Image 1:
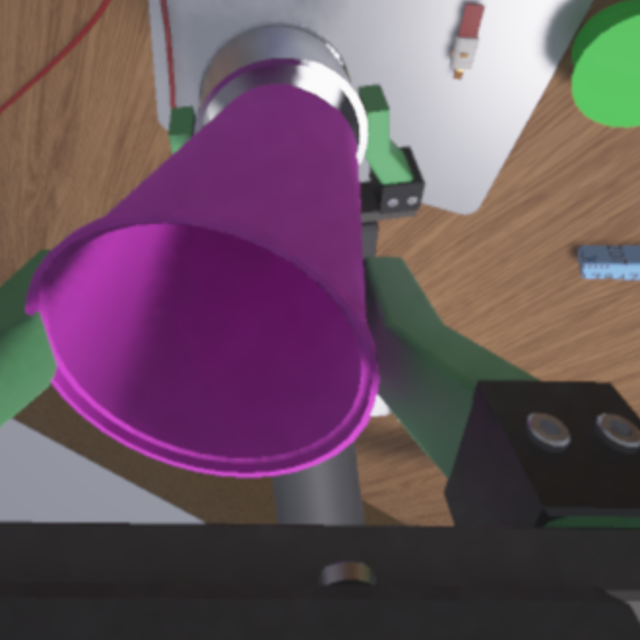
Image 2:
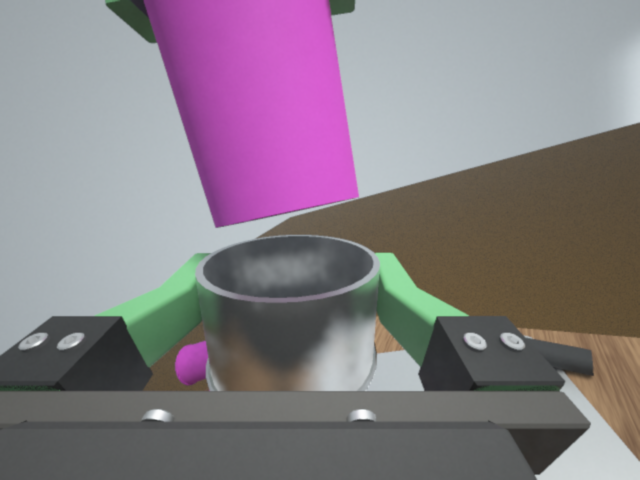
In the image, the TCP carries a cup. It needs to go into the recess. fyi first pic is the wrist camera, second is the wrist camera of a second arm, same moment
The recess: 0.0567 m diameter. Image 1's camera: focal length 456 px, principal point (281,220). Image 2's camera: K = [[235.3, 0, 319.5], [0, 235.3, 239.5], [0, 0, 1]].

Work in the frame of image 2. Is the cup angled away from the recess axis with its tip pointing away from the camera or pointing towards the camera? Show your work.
If it were straight, the cup would be seen about 81° from end-on
It's seen about 91° from end-on
Its back end leans 91 - 81 = 10° away from the camera, so its tip points towards the camera
So: towards

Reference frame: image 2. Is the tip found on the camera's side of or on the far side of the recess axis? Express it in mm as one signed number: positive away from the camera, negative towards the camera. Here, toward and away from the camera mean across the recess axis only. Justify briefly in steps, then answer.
Image 2: tip at (289,212), recess at (291,256)
Image 1: tip at (282,159), recess at (281,144)
Let g be the gap along the axis, d the offset away from image 2's camera, and s the offset to the right in image 2
s ≈ -0.2 mm
In image 2 it looks 15.4 mm out along the axis: 0.94 g + 0.34 d = 15.4
In image 1 it looks 4.9 mm out along the axis: 0.48 g - 0.87 d - 0.09 s = 4.9
Solving: g = 15.3 mm, d = 2.9 mm
So: +2.9

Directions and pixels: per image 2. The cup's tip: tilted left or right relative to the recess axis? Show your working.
Tip at (289,212)
50 mm back along its center line: (253,58)
If it were straight, that would be at (283,39)
The difference has a component of 32.0 px left
At about 3.37 px/mm, that's 32.0 / 3.37 = 9.5 mm
Its back end leans asin(9.5 / 50) = 11° that way, so its tip points right
So: right

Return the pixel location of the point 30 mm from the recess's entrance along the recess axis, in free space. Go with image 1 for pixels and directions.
(287,191)

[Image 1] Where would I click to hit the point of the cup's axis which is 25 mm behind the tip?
(267,194)

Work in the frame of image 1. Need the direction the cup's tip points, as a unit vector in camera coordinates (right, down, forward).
[0.16, -0.50, 0.85]

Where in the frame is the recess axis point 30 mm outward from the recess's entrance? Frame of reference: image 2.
(288,168)

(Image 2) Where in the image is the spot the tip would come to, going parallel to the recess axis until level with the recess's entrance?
(291,254)

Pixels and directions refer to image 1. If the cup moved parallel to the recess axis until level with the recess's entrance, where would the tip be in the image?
(279,137)

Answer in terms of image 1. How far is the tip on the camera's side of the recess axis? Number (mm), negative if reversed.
+2.7

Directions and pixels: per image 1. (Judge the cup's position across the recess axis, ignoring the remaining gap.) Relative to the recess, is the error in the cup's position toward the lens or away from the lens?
Toward the lens
